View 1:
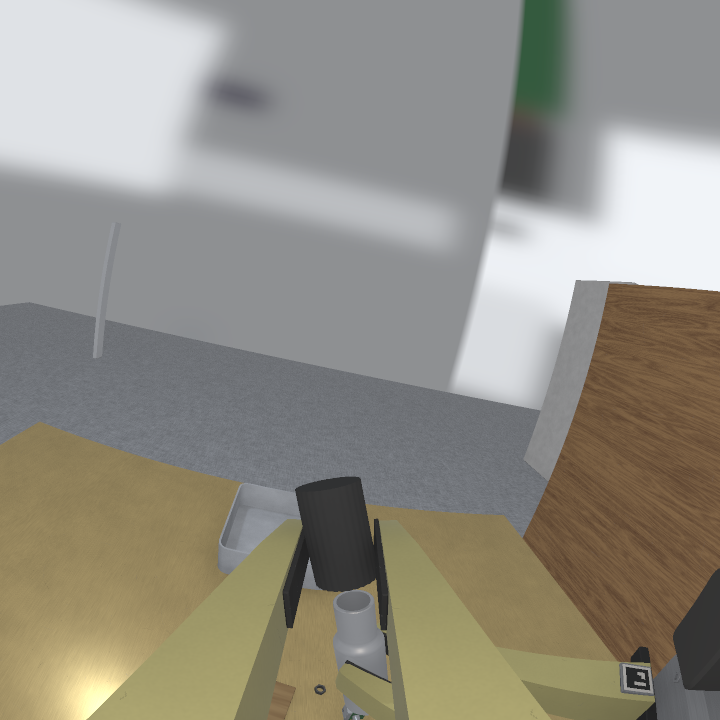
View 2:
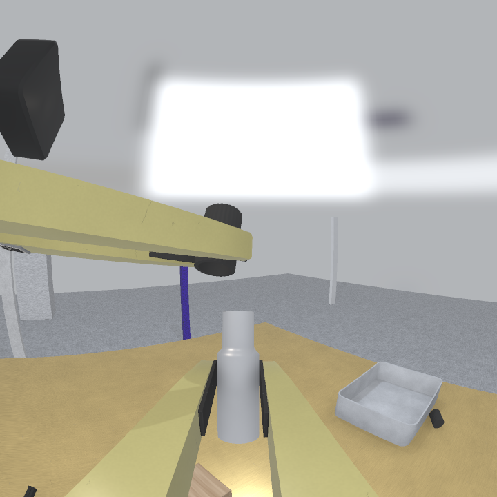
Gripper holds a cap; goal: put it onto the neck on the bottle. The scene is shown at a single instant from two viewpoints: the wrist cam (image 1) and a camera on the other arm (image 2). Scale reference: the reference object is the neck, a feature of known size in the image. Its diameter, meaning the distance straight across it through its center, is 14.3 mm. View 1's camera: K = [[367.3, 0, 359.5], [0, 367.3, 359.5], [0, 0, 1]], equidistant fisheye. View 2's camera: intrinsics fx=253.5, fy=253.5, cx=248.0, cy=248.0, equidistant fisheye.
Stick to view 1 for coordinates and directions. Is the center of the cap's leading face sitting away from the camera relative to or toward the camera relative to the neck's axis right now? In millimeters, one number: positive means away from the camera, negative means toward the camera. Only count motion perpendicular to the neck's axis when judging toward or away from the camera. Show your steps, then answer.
View 1: leading end at (347, 577), neck at (353, 600)
View 2: leading end at (214, 268), neck at (238, 311)
Let g be the gap along the axis, d the offset away from view 1's camera, and s the offset to the right in view 1
s ≈ -1.1 mm
In view 1 it looks 7.3 mm out along the axis: 0.79 g + 0.61 d = 7.3
In view 2 it looks -10.9 mm across the axis (right is positive): 0.85 d + 0.53 s = -10.9
Solving: g = 18.6 mm, d = -12.1 mm
=> -12.1
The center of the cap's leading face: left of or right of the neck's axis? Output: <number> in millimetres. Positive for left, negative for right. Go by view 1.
+1.1
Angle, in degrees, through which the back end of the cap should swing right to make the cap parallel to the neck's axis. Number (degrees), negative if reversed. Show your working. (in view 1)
Leading end at (347, 577)
20 mm back along its center line: (334, 516)
If it were straight, that would be at (340, 519)
The difference has a component of 5.6 px left
At about 3.57 px/mm, that's 5.6 / 3.57 = 1.6 mm
Its back end leans asin(1.6 / 20) = 5° that way, so its leading end points right
=> +5
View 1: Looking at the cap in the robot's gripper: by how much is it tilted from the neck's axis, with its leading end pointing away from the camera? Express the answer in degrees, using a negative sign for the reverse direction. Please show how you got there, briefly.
If it were straight, the cap would be seen about 56° from end-on
It's seen about 66° from end-on
Its back end leans 66 - 56 = 10° away from the camera, so its leading end points toward the camera
=> -10
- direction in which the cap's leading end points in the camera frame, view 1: [0.18, 0.97, -0.16]
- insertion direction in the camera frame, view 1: [0.09, 1.00, 0.01]
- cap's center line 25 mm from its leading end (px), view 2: (222, 222)
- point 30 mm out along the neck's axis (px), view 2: (238, 249)
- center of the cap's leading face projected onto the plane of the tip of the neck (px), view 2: (213, 310)
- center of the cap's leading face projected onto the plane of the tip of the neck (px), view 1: (353, 622)
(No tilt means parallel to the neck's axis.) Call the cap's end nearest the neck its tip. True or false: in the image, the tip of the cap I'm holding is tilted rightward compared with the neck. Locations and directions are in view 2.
False
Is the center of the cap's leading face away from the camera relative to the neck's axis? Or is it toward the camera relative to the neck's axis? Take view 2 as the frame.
toward
